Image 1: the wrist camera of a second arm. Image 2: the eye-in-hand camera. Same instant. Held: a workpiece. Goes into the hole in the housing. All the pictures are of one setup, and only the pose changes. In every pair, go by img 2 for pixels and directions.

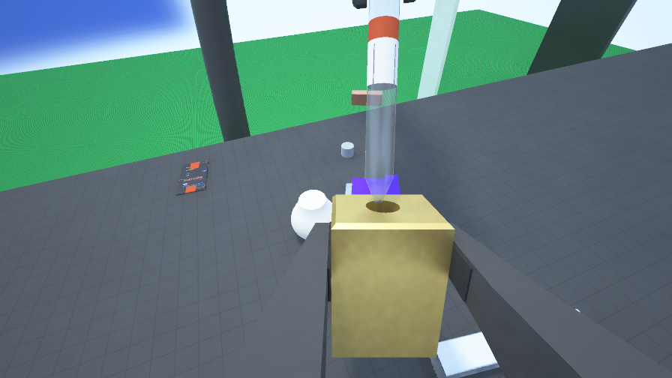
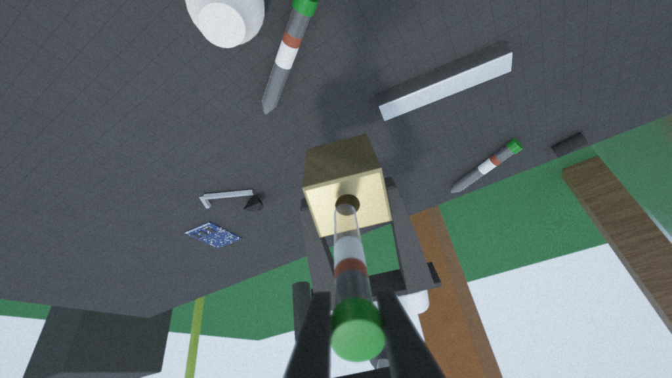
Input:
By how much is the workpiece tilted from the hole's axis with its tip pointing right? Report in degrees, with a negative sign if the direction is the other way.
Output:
1

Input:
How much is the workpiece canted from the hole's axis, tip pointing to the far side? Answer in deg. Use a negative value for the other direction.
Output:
10
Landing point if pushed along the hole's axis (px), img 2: (344, 205)

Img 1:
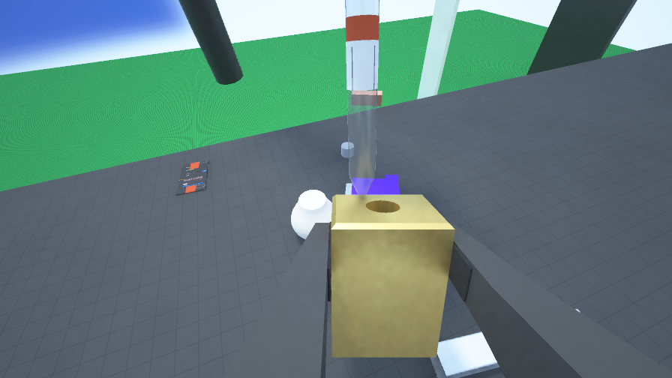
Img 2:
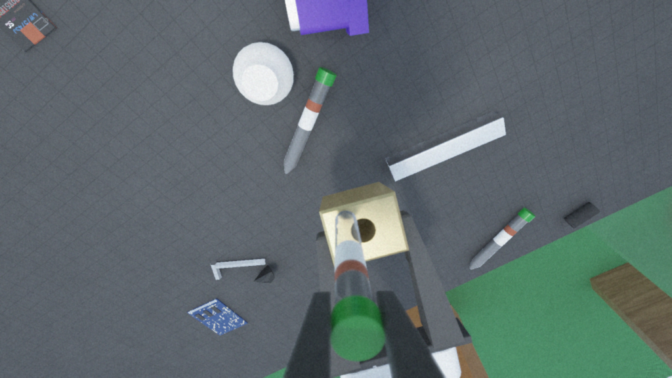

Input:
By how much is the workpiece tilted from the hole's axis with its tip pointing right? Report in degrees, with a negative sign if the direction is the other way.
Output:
0

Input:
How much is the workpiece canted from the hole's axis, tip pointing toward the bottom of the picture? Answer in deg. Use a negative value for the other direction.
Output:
-9
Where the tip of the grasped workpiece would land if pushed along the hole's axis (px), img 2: (345, 214)
